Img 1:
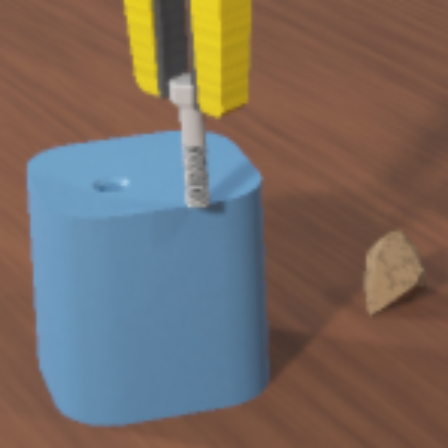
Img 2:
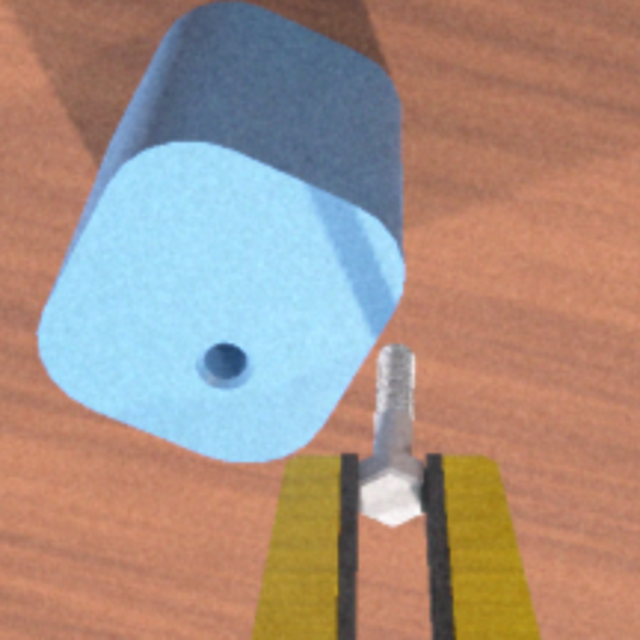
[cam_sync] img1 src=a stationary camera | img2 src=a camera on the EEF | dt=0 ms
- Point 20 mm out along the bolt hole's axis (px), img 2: (206, 471)
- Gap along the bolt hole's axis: 1.6 mm
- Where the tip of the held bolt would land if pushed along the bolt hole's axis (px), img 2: (396, 349)
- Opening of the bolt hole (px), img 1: (111, 184)
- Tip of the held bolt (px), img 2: (396, 357)
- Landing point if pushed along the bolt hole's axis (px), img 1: (198, 210)
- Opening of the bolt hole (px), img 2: (224, 365)
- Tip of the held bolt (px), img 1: (198, 203)
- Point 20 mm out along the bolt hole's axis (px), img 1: (106, 93)
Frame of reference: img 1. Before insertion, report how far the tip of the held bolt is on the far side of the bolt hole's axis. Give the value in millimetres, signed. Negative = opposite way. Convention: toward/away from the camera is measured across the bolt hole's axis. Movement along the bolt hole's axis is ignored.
-15.9
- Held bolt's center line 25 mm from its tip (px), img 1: (190, 83)
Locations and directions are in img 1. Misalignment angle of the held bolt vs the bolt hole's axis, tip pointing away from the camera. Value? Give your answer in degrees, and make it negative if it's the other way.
-1
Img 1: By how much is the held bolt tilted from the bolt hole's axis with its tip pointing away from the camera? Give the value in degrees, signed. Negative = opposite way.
-1
